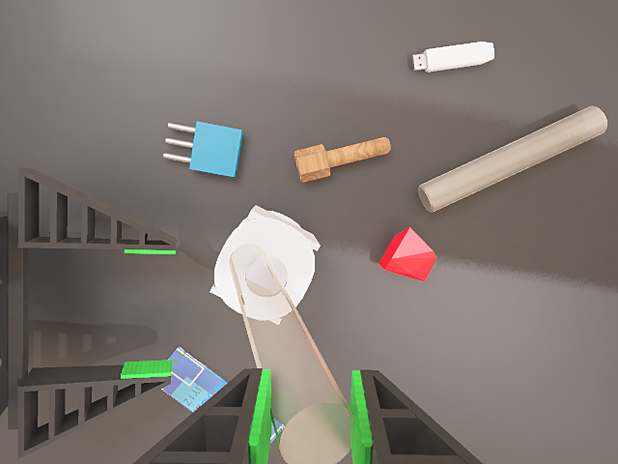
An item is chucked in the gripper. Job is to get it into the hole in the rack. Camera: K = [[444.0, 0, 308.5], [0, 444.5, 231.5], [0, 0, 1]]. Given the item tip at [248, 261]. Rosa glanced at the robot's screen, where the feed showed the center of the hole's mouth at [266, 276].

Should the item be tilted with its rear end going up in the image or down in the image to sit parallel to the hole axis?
Up
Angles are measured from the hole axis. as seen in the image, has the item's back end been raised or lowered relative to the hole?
it's been lowered.
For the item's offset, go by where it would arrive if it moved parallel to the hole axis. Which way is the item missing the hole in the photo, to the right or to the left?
It's missing it to the left.
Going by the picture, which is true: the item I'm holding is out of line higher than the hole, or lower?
higher
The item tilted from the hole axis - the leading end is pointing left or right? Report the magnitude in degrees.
Left, 11°
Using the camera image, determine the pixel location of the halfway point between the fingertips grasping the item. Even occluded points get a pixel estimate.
[311, 400]
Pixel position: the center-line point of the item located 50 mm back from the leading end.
[270, 315]
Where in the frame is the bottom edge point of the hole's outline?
[266, 297]
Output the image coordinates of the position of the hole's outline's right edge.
[287, 276]
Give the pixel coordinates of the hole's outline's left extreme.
[245, 276]
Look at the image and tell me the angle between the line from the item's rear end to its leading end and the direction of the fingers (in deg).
16°
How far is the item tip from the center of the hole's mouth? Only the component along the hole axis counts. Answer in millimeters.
Can't tell exactly from nearly end-on: about 0 to 18 mm. A look from the side would help.
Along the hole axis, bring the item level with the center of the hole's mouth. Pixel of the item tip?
[250, 256]
